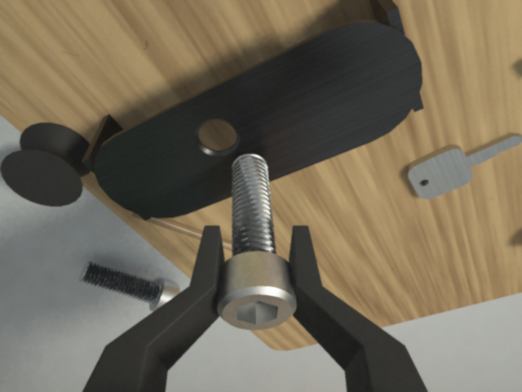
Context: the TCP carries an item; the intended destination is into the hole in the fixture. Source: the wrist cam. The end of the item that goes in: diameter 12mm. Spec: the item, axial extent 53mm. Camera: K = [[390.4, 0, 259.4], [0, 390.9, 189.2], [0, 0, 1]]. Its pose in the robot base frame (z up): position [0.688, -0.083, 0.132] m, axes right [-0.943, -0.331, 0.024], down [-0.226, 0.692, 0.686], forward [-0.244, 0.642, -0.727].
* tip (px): (249,166)
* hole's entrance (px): (217,138)
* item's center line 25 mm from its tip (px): (252,223)
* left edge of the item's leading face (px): (232,166)
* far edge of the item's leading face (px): (248,179)
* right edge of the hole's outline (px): (236,139)
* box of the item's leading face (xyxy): [232, 153, 266, 179]
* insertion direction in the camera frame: [-0.02, -0.69, 0.73]
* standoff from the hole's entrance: 3.8 mm
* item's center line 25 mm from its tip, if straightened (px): (250,223)
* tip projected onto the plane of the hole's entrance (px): (249,159)
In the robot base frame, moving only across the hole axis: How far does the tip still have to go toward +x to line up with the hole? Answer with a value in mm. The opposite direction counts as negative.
12.6
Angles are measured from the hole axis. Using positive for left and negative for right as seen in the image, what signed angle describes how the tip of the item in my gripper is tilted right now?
1.7°
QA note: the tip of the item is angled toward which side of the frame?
Left
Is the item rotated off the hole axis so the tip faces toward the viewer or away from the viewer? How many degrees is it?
0.3° away
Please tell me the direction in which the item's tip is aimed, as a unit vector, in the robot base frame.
[0.03, 0.01, -1.00]
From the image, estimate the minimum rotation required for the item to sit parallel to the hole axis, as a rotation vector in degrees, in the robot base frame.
[-1, 2, 0]
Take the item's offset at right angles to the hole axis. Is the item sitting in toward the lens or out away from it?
out
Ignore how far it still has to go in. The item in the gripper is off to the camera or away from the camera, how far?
Away from the camera, 8.2 mm.
